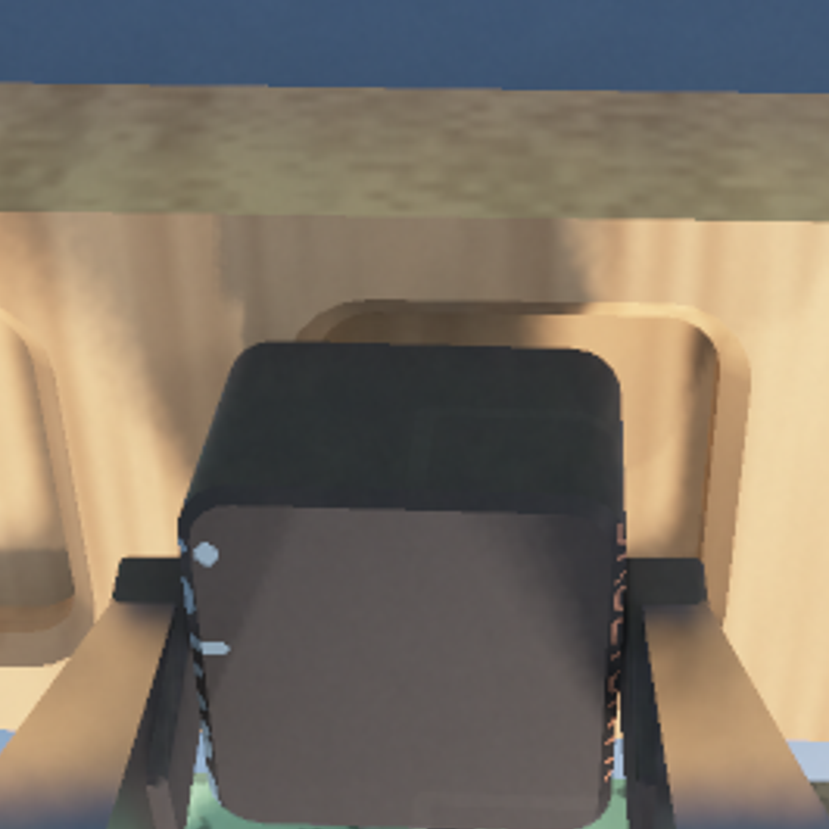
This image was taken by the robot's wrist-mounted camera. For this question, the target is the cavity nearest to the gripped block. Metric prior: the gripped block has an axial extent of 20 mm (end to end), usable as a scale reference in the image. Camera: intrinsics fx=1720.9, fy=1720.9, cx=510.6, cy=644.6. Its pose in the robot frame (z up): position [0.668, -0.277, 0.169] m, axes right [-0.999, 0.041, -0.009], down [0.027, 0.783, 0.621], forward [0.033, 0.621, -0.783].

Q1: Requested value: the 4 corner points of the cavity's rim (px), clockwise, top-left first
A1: (309, 325), (728, 330), (695, 657), (332, 652)
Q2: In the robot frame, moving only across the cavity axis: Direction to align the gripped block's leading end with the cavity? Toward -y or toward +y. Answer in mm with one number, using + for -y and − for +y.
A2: -0.9
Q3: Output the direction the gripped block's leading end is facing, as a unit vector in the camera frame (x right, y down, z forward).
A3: [0.03, -0.60, 0.80]
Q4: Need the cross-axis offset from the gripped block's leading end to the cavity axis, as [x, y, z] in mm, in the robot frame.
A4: [-6.4, 0.9, 0.0]
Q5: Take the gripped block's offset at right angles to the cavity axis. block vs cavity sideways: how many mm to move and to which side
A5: 6.4 mm, right
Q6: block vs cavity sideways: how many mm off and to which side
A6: 6.4 mm, left
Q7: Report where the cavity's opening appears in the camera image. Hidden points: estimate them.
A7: (516, 502)
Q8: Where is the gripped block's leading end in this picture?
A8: (428, 507)
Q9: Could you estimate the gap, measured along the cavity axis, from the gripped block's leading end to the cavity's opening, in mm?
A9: 1.7 mm
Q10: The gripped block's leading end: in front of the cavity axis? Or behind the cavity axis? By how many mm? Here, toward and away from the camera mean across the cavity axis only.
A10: in front, 0.3 mm
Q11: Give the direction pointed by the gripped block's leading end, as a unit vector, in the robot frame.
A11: [-0.02, 0.03, -1.00]
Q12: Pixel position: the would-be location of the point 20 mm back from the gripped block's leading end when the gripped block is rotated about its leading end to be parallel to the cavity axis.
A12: (413, 683)
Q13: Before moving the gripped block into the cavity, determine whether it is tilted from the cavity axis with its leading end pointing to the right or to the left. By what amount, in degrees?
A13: right, 2°
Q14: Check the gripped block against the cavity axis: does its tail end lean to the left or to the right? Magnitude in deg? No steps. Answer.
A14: left, 2°
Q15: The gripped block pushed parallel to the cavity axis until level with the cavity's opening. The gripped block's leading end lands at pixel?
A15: (429, 494)
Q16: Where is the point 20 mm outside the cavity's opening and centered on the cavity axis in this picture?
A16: (514, 675)
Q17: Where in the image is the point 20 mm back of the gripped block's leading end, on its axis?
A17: (404, 676)
